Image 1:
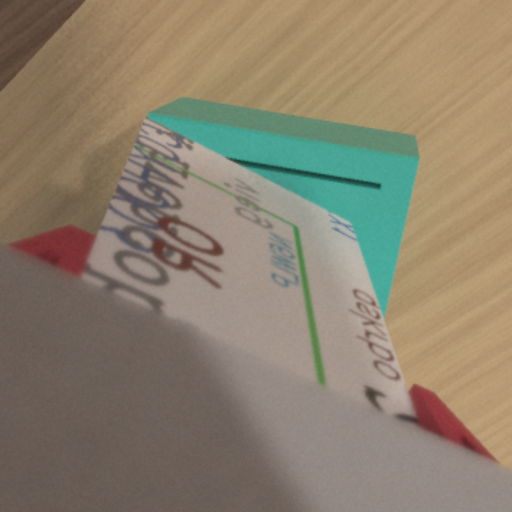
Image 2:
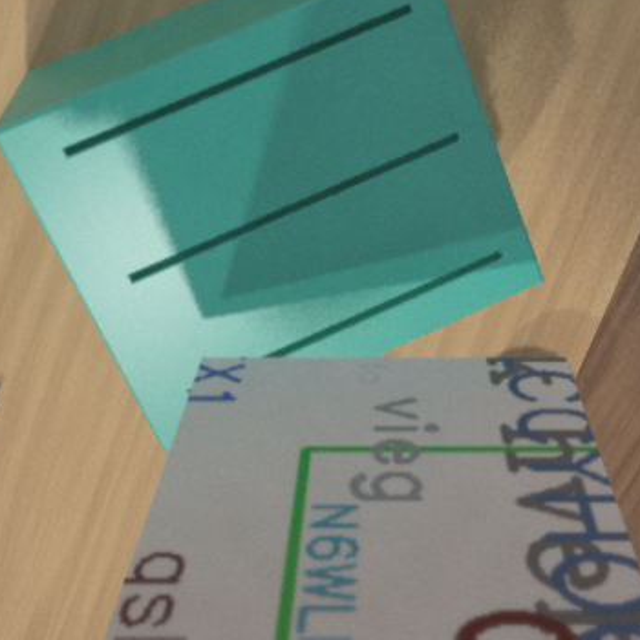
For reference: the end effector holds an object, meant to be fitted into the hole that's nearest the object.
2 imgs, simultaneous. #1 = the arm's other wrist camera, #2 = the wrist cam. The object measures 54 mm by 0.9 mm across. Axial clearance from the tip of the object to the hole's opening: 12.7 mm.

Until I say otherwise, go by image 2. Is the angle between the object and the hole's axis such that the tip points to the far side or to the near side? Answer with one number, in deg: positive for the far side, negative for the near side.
+4

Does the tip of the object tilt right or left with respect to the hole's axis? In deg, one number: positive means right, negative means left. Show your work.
Tip at [384, 359]
50 mm back along its center line: [384, 615]
If it were straight, that would be at [484, 612]
The difference has a component of 94.9 px left
At about 10.07 px/mm, that's 94.9 / 10.07 = 9.4 mm
Its rear end leans asin(9.4 / 50) = 11° that way, so its tip points right
Answer: +11

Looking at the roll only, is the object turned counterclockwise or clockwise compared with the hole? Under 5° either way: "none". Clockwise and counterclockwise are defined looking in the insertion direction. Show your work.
Across its tip, its midline runs from [211, 359] to [556, 359]
Matched to the hole, that would run from [225, 413] to [547, 303]
So it's rolled about 21° clockwise
Answer: clockwise
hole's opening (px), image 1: [271, 168]
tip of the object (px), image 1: [251, 173]
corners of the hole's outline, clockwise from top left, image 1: [169, 148], [377, 183], [376, 189], [168, 153]
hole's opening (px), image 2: [348, 323]
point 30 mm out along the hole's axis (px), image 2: [386, 431]
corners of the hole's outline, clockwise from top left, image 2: [193, 388], [495, 253], [498, 260], [197, 395]
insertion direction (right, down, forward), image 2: [-0.20, -0.26, 0.95]
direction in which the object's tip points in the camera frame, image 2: [0.00, -0.25, 0.97]
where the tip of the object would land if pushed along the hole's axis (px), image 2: [368, 318]
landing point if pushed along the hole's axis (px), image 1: [259, 163]

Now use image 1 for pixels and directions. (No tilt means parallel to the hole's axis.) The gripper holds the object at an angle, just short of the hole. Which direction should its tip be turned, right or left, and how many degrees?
Right, 10 degrees

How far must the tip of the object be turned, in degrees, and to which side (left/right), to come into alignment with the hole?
10 degrees, right
